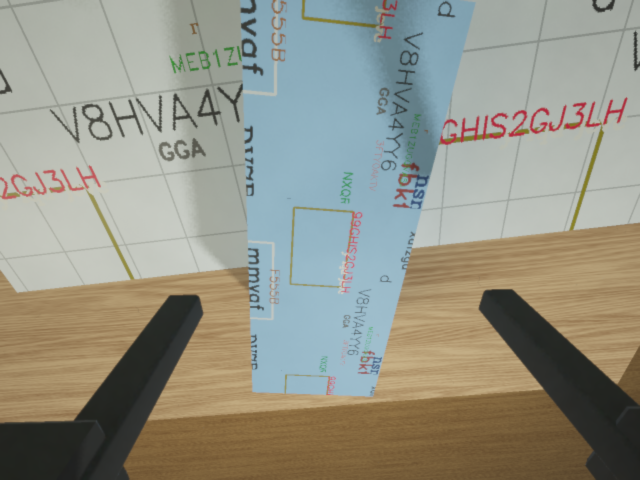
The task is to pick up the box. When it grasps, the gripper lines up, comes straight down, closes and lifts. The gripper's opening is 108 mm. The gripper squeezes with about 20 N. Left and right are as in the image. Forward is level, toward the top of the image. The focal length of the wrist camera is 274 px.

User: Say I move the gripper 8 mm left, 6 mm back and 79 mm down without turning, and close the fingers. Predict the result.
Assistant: It's held firmly, and lifts cleanly.

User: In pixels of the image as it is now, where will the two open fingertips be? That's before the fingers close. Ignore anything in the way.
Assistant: (235, 232) and (399, 230)

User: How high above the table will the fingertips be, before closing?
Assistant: 36 mm

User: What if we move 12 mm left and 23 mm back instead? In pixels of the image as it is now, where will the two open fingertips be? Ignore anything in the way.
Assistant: (183, 348) and (437, 342)

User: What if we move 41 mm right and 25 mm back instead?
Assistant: (310, 349) and (559, 344)
